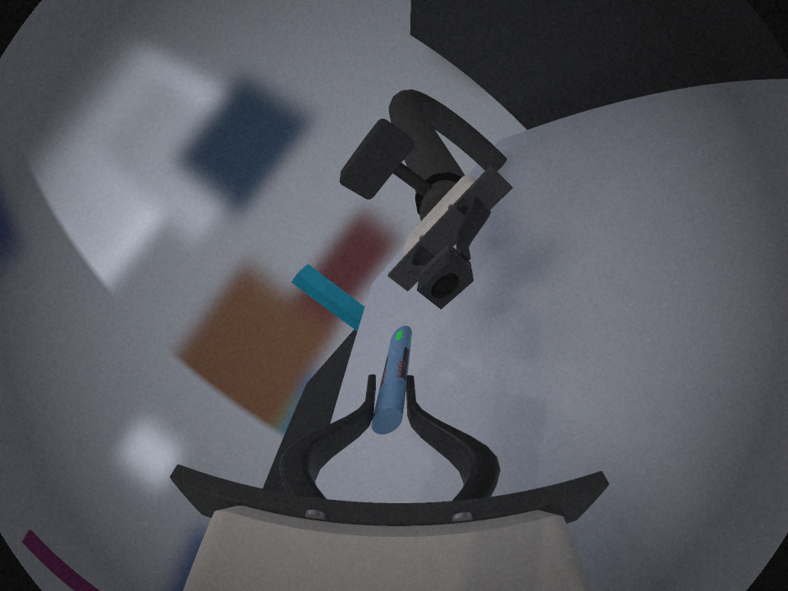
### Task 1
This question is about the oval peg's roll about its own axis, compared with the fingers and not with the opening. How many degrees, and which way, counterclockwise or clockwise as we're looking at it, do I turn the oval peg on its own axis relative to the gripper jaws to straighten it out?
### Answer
26 degrees counterclockwise
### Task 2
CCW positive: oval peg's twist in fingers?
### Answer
-26°
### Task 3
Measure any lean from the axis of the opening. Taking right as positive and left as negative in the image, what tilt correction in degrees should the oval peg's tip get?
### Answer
2°
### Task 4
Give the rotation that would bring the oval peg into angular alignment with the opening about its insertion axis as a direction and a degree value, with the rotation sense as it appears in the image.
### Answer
clockwise 12 deg
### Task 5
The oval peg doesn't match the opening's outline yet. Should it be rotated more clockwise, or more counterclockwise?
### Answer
It should be rotated more clockwise.
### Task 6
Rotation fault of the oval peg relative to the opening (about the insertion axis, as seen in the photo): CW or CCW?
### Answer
CCW
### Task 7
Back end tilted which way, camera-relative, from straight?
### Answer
Toward the camera.
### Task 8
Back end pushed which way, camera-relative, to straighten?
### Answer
Away from the camera.
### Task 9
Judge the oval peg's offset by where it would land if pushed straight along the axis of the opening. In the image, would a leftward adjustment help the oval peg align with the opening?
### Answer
No
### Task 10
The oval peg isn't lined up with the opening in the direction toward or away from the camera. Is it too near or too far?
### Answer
Too far
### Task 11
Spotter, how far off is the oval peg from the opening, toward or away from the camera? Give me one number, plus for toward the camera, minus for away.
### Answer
-28.8 mm
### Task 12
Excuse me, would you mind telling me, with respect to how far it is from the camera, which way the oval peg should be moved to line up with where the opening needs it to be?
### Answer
Nearer the camera
